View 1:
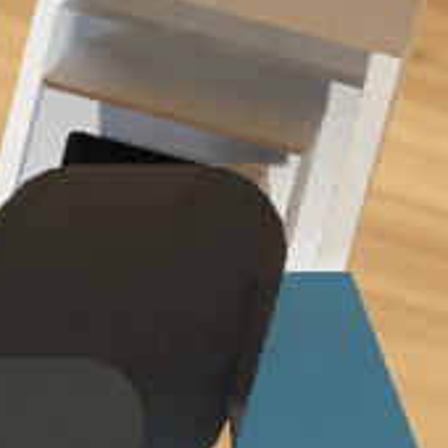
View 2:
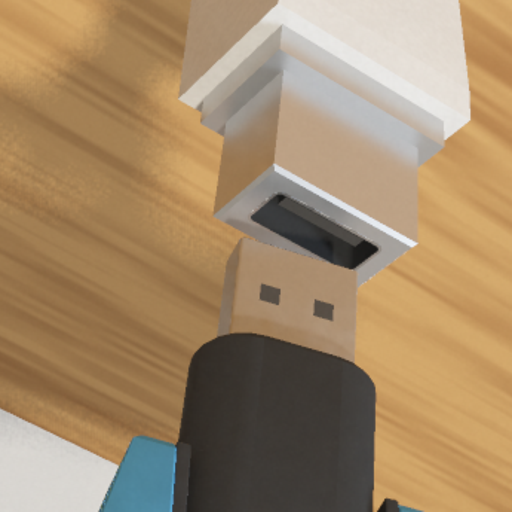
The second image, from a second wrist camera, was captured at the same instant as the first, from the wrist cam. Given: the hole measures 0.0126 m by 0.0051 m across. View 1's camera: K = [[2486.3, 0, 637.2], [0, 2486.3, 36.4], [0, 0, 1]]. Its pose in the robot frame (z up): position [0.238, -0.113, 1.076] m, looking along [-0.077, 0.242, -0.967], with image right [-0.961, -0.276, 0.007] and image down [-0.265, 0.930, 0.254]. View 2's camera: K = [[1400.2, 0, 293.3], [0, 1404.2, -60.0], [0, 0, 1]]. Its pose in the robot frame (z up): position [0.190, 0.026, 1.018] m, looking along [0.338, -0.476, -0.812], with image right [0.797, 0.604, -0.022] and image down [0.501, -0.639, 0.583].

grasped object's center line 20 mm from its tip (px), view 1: [118, 288]

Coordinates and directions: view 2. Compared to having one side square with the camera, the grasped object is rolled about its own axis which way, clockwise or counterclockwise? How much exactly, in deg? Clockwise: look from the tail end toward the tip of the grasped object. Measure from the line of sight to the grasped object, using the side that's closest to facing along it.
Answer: 18 degrees clockwise

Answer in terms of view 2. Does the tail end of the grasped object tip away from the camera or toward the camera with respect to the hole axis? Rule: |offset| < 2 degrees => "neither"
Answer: neither
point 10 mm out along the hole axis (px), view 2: [309, 318]

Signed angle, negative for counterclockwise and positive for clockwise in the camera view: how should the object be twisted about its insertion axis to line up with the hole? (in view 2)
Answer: 16°

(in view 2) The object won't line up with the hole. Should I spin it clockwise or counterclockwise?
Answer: Spin it 16° clockwise.
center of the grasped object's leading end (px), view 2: [292, 265]
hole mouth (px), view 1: [155, 190]
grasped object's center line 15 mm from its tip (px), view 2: [280, 405]
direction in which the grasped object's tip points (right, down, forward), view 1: [-0.03, -0.18, 0.98]
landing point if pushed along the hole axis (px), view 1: [184, 181]
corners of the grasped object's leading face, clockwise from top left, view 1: [76, 163], [269, 162], [271, 232], [79, 233]
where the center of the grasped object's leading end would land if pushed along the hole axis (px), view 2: [295, 230]
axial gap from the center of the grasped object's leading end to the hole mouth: 0.0042 m
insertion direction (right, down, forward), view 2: [0.07, -0.63, 0.77]
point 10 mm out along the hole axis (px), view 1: [128, 230]
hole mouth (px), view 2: [315, 233]
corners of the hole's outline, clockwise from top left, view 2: [248, 217], [279, 192], [381, 248], [349, 272]
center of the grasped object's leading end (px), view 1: [174, 198]

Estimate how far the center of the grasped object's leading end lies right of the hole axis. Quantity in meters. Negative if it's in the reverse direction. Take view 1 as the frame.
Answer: +0.0019

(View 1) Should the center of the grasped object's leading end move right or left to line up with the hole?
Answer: left
